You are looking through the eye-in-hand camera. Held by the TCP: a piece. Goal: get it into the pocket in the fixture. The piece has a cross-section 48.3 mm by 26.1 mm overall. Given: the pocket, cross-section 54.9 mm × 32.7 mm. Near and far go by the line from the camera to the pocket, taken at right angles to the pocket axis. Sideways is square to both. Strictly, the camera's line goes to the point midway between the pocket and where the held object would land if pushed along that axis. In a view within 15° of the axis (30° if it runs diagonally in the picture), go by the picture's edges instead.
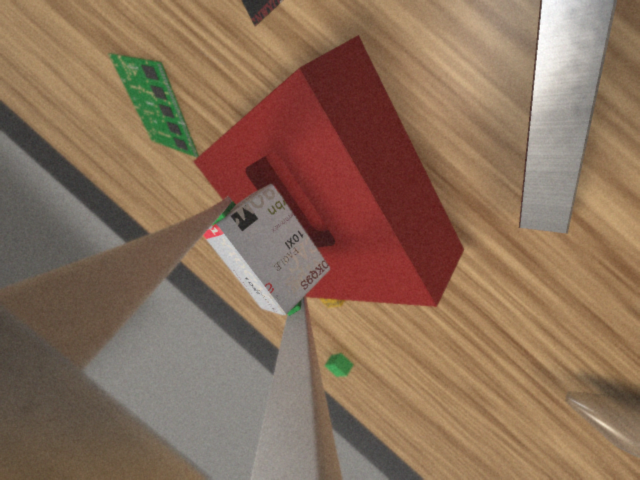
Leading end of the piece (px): (290, 230)
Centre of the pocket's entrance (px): (289, 206)
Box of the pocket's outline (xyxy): [242, 149, 338, 249]
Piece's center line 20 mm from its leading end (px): (260, 256)
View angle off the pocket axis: 56.4 degrees
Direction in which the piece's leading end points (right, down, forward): [0.65, -0.60, 0.47]
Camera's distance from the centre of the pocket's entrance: 16.2 cm
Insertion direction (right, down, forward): [0.56, -0.62, 0.54]
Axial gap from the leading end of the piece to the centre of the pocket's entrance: 11.9 mm
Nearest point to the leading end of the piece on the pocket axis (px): (274, 220)
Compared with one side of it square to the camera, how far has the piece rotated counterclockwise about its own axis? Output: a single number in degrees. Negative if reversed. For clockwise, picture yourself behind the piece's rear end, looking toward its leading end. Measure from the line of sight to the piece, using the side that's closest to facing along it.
-13.7
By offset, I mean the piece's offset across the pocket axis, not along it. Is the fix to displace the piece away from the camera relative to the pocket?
Yes
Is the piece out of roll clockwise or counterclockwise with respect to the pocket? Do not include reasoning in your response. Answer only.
Counterclockwise
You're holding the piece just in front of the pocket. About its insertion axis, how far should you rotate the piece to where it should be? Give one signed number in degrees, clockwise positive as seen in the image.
+2.6°
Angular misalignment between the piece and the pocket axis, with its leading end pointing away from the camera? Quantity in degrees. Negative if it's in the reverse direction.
-5.6
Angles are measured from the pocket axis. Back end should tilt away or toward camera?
toward
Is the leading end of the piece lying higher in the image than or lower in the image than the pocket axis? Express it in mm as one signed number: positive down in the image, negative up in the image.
8.9
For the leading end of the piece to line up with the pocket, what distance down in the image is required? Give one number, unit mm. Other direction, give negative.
-8.9
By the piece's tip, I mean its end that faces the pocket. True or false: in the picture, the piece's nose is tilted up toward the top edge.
False
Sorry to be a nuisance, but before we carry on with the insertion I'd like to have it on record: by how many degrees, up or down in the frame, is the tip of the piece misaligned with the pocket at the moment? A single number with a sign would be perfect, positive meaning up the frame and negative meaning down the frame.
-3.8°
